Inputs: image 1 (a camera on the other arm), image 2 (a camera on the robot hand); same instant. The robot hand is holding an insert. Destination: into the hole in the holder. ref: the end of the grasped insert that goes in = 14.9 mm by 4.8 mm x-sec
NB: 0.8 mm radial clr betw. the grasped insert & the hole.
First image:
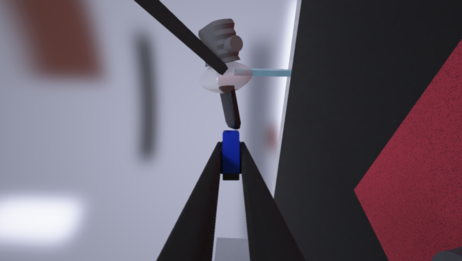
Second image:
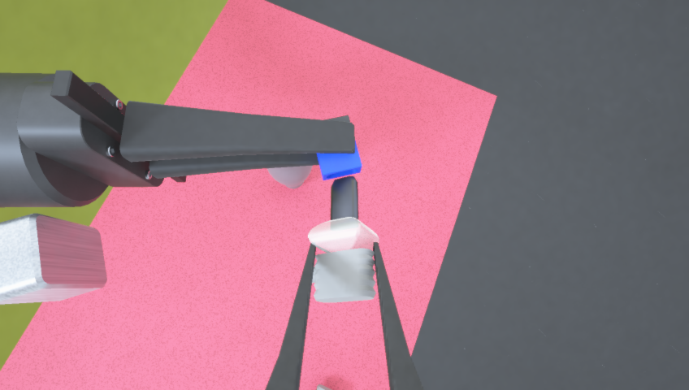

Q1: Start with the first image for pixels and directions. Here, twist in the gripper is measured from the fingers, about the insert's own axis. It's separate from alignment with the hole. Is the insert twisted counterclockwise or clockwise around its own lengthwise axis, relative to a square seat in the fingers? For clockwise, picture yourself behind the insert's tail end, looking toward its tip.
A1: counterclockwise
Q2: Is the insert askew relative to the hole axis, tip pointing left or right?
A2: right
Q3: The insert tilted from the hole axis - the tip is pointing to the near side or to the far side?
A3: far side
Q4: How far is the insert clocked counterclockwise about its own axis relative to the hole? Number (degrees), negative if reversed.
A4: 29
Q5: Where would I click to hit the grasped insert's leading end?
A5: [234, 127]
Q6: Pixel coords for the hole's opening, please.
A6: [230, 131]
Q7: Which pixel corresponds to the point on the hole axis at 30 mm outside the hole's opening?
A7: [230, 83]
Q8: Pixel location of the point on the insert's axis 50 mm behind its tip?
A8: [218, 44]
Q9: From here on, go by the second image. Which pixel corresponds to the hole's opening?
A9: [342, 173]
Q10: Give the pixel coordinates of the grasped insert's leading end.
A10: [344, 179]
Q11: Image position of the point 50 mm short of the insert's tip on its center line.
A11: [344, 277]
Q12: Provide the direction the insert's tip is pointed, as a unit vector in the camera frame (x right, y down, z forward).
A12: [0.00, -0.90, 0.43]
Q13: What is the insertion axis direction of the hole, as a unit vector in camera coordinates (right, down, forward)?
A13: [-0.23, -0.94, 0.24]
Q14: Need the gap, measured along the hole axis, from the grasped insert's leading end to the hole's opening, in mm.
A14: 2.3 mm
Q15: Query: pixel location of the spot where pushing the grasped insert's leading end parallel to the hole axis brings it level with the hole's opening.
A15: [343, 174]
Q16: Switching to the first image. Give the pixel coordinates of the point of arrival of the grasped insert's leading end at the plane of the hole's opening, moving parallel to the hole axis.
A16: [234, 131]
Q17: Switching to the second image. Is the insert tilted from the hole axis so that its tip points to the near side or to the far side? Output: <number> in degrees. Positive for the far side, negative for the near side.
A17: 13
